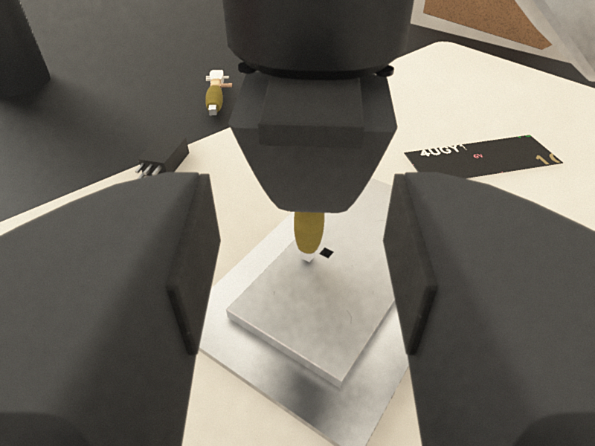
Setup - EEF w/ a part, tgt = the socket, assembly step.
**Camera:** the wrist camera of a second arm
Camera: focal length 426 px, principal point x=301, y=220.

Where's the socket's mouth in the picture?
x=326, y=252
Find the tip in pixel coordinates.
x=307, y=257
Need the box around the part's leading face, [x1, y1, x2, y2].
[300, 251, 315, 262]
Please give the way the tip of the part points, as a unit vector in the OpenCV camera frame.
[-0.02, 0.76, 0.65]
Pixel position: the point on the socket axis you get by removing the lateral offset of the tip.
x=326, y=251
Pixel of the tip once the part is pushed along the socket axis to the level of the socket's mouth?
x=307, y=258
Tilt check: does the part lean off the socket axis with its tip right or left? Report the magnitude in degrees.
left, 1°
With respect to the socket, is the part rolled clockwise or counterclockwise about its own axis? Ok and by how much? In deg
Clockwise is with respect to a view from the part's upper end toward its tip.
Unclear from this view: probably between 7° clockwise and 23° counterclockwise. I'd look again from closer, or from another side.
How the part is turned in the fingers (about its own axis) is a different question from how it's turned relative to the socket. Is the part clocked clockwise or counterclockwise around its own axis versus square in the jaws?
clockwise
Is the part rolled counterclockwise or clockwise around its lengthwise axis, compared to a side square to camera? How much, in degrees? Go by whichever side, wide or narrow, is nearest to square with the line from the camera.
Unclear from this view: probably between 48° clockwise and 18° clockwise. A closer look or another angle would help.
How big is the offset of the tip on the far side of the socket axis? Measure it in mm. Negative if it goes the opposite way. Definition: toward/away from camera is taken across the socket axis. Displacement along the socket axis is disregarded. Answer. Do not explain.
-4
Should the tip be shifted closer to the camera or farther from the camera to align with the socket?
farther
